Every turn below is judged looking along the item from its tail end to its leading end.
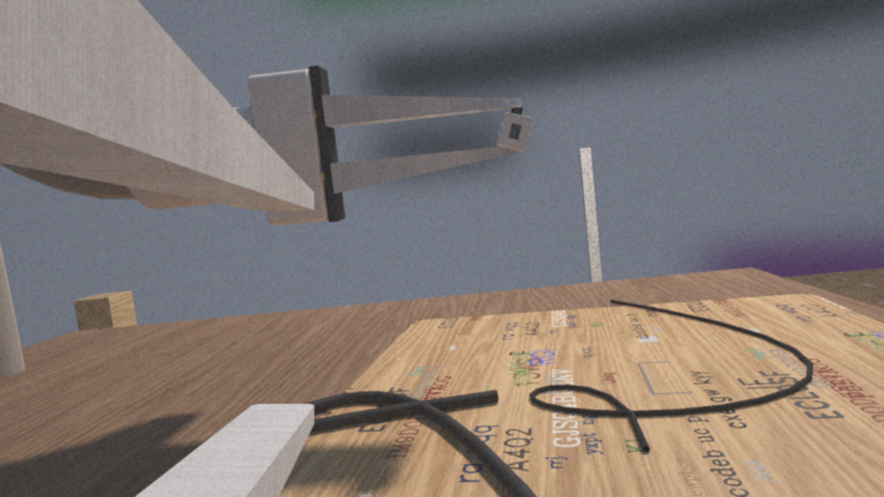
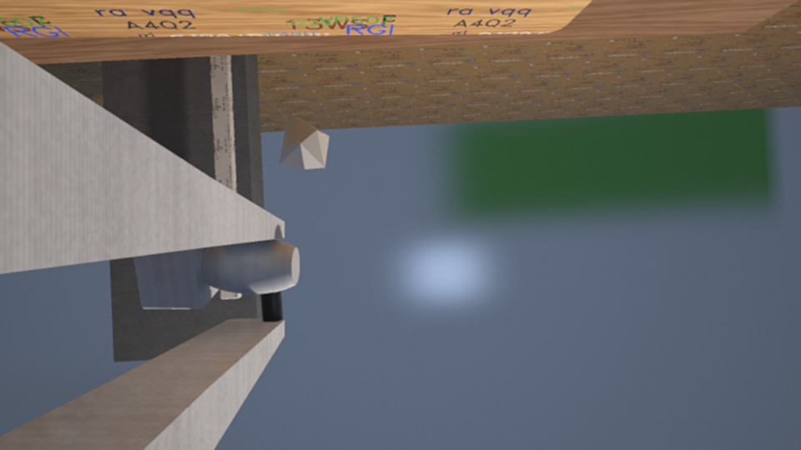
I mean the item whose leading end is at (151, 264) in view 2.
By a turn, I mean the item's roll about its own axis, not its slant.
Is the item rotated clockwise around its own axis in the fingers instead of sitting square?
No

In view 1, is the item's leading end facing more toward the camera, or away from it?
Toward

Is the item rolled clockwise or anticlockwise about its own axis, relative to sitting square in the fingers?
Anticlockwise
